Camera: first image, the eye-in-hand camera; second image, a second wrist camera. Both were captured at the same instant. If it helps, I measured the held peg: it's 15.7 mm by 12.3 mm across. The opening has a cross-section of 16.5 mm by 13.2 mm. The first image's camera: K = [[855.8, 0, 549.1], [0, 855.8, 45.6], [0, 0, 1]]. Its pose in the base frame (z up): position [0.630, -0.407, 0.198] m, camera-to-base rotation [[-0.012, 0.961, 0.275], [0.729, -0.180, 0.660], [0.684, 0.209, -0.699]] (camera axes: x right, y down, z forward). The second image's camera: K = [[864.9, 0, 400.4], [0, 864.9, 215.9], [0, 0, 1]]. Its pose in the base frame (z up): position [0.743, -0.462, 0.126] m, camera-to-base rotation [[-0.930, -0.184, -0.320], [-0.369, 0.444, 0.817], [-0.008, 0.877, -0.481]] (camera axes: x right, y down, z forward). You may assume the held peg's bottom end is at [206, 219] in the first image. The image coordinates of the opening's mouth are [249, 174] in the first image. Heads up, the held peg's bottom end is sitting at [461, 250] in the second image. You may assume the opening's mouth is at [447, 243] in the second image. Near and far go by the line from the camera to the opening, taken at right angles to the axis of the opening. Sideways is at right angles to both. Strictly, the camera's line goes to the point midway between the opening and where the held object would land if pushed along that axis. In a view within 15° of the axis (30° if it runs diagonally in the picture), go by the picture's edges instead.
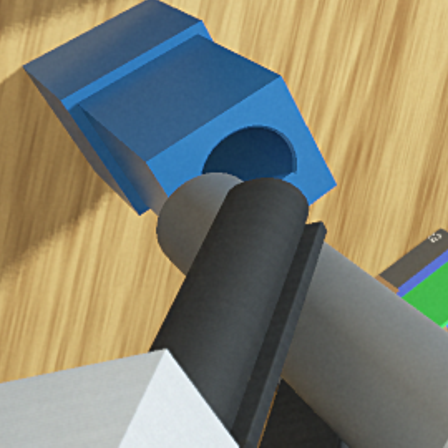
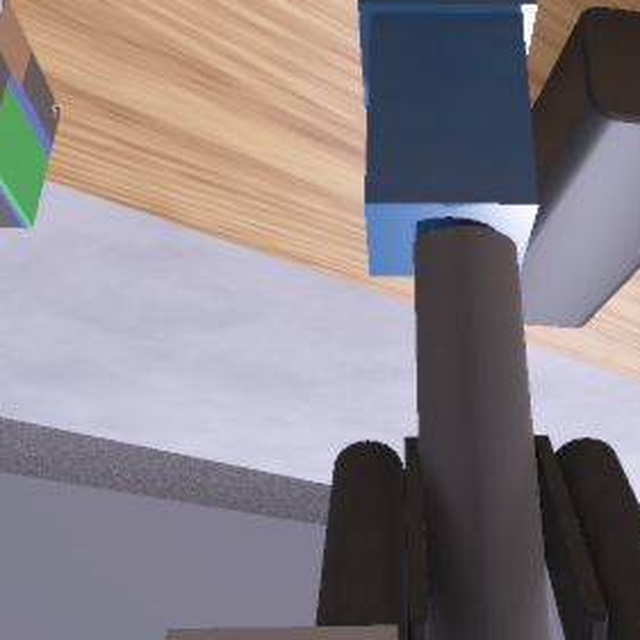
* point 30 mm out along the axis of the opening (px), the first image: [339, 238]
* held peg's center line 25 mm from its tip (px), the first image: [276, 280]
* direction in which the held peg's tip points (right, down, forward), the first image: [-0.67, -0.19, 0.71]
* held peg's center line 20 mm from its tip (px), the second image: [469, 385]
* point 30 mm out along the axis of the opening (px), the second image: [450, 433]
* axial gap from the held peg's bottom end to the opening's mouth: 6.4 mm
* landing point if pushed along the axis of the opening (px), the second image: [460, 211]
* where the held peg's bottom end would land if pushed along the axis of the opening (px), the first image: [191, 205]
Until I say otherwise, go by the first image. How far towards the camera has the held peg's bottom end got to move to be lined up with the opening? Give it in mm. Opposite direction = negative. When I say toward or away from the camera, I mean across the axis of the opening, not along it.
-4.5
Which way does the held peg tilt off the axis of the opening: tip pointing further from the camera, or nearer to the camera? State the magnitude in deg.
1 degree further
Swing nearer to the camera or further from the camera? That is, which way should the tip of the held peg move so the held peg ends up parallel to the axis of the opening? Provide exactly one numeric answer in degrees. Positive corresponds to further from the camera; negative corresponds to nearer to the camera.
-1
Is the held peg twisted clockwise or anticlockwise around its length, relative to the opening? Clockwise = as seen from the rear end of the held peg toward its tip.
anticlockwise
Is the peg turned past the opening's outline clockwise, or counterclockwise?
counterclockwise
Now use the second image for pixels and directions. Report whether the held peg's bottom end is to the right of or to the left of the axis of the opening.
right
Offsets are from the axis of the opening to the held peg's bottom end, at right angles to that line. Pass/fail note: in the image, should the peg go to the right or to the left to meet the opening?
To the left
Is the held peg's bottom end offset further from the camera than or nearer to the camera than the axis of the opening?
nearer
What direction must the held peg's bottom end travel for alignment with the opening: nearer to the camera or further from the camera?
further
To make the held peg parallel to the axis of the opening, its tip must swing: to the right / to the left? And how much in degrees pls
1 degree right
